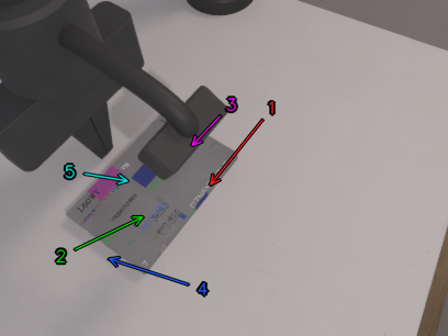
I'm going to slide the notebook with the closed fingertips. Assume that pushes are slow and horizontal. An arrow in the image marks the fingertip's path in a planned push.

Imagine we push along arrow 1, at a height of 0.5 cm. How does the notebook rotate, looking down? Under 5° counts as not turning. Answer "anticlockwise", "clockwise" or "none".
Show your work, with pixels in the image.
The push goes from [262, 119] to [210, 184].
In the image, it goes mostly down.
The center of mass is at [155, 185].
The push's line passes right of the center of mass.
Pushing down, right of the center of mass, turns it clockwise.
Answer: clockwise
